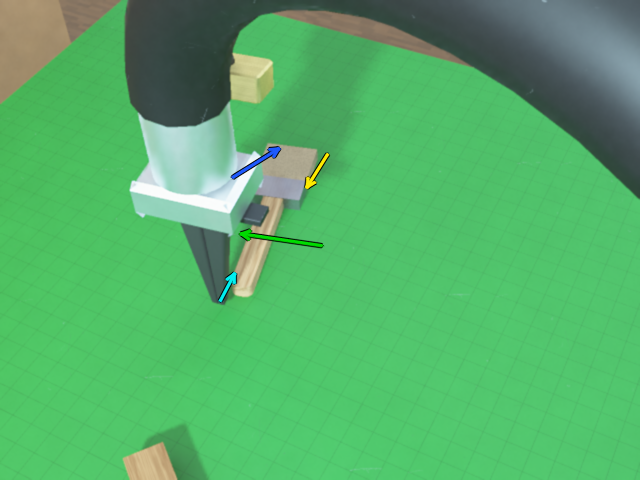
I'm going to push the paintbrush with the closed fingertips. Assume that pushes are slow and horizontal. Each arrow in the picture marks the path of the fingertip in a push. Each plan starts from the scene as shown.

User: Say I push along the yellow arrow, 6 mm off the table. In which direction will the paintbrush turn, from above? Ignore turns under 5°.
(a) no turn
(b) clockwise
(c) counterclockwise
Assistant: a

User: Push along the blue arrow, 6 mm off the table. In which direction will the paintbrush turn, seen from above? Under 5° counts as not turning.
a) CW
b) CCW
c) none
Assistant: a

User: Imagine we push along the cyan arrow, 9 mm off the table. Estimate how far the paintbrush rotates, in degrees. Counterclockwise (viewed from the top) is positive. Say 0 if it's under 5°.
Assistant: 0
